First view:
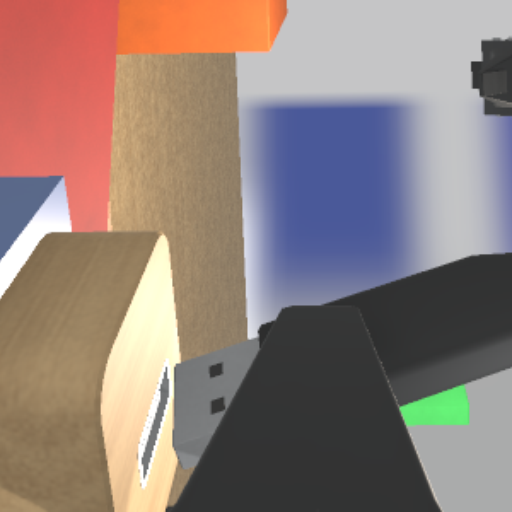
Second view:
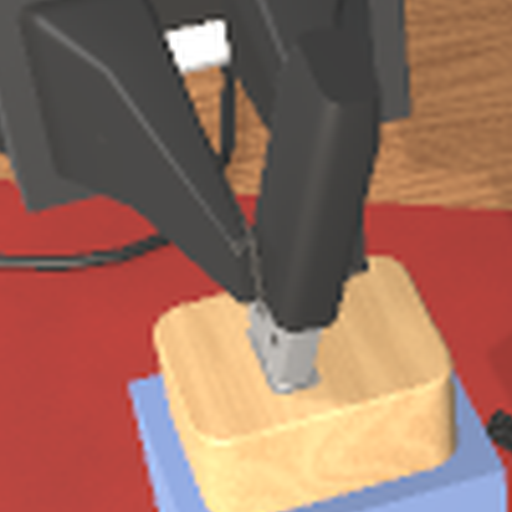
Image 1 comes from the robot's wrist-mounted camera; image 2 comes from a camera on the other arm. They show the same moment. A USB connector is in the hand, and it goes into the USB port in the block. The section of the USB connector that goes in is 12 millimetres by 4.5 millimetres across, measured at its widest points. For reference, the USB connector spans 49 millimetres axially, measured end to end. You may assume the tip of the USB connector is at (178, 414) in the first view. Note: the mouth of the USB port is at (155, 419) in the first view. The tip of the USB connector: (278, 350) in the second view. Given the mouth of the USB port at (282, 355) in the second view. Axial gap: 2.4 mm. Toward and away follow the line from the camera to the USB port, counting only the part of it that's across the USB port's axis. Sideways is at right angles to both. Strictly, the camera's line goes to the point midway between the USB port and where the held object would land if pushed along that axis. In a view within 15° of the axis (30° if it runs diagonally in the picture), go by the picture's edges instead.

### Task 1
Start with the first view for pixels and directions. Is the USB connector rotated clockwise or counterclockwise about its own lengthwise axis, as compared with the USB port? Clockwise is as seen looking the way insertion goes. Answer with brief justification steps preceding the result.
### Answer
Across its tip, its midline runs from (177, 459) to (178, 375)
Matched to the USB port, that would run from (176, 456) to (179, 377)
So it's rolled about 4° counterclockwise
Answer: Counterclockwise
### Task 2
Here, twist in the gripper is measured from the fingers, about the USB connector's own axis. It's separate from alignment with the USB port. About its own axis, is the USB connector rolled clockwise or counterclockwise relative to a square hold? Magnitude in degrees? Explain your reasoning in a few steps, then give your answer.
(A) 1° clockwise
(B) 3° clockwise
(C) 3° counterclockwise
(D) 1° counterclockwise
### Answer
Across its tip, its midline runs from (177, 459) to (178, 375)
Square in the fingers, that would run from (176, 457) to (179, 376)
So it's rolled about 3° counterclockwise
Answer: C
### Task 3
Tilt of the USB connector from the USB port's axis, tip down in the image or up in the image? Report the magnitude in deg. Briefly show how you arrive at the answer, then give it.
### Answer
Tip at (178, 414)
30 mm back along its center line: (400, 339)
If it were straight, that would be at (412, 412)
The difference has a component of 73.7 px up in the image
At about 8.85 px/mm, that's 73.7 / 8.85 = 8.3 mm
Its tail end leans asin(8.3 / 30) = 16° that way, so its tip points down in the image
Answer: Down, 16°
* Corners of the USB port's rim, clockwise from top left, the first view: (166, 363), (169, 393), (143, 482), (139, 449)
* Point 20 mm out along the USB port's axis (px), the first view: (314, 418)
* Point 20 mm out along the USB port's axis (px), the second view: (265, 236)
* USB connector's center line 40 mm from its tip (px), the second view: (326, 127)
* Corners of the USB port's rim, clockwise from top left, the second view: (251, 330), (287, 320), (314, 381), (278, 391)
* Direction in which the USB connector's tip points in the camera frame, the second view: [-0.22, 0.48, 0.85]
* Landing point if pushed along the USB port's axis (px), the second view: (280, 363)
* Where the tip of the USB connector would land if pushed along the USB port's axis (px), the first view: (159, 414)
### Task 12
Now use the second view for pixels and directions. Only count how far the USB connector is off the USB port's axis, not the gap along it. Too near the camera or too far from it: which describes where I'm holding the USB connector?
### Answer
Too near the camera.
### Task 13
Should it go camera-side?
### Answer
No.
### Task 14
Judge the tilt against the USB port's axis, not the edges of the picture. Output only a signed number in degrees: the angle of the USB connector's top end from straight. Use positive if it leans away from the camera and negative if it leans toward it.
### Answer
-9
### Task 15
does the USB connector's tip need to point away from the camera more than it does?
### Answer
no
